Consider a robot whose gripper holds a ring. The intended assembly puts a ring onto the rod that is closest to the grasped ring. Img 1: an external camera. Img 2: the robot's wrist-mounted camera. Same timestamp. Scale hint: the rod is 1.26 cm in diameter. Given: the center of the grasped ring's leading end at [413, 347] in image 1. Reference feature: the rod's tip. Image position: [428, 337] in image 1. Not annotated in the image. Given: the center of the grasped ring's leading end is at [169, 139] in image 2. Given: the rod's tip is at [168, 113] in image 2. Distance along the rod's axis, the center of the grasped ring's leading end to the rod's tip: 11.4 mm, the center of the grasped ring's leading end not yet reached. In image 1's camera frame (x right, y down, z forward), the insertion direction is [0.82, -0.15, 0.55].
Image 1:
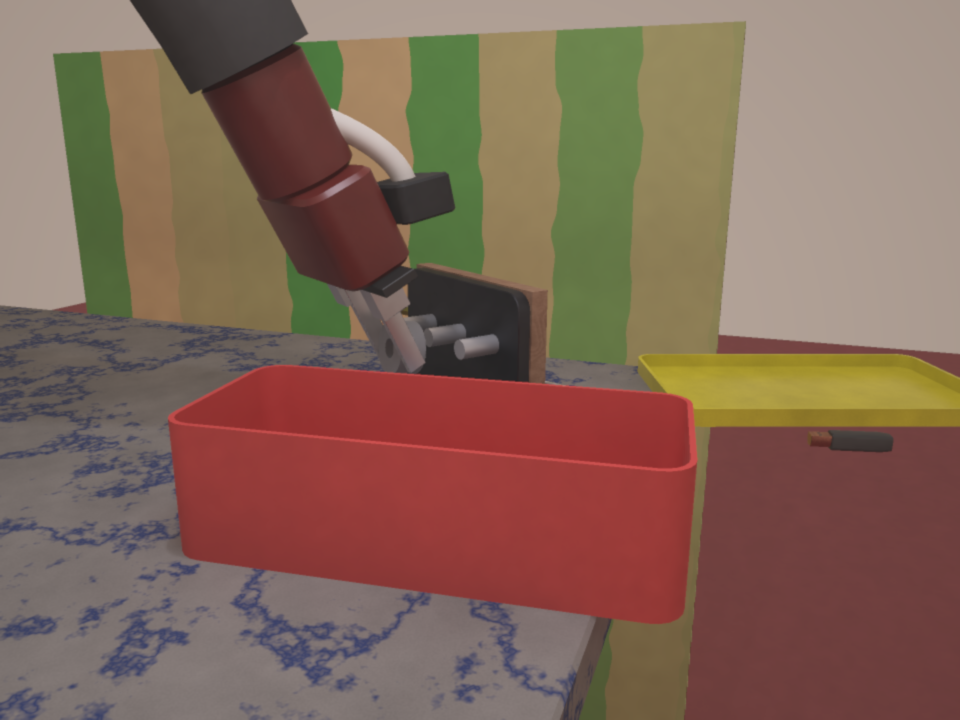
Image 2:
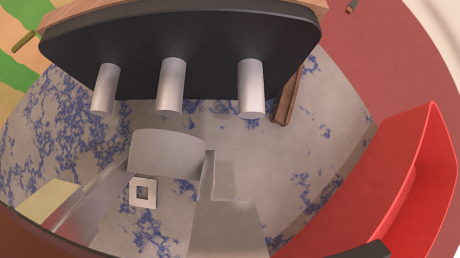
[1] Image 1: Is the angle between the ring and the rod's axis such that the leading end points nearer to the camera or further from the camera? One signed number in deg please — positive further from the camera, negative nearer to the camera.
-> -2
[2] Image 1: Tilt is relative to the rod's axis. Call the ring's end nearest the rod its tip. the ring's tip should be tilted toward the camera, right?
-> no
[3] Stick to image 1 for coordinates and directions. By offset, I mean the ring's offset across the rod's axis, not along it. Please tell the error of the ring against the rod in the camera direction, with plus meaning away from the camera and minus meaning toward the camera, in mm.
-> +1 mm
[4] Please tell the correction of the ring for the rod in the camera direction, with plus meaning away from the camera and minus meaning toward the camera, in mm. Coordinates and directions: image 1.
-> -1 mm
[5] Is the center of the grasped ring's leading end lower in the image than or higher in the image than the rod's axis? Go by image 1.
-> lower
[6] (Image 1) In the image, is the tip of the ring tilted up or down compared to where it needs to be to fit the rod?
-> down
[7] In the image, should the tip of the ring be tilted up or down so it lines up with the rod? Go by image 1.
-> up
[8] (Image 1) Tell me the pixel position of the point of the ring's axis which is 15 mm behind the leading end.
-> [393, 348]
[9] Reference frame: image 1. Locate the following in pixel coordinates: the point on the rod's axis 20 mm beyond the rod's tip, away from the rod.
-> [402, 341]
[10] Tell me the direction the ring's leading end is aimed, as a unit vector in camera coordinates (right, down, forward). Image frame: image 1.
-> [0.85, -0.03, 0.53]
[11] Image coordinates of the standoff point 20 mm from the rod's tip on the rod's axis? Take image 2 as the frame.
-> [165, 157]
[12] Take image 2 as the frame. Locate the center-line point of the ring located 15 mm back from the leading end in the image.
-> [165, 171]
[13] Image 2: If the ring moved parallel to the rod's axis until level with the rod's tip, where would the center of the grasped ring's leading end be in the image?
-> [171, 116]
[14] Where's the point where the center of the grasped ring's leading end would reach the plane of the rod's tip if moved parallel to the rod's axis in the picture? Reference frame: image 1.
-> [428, 345]
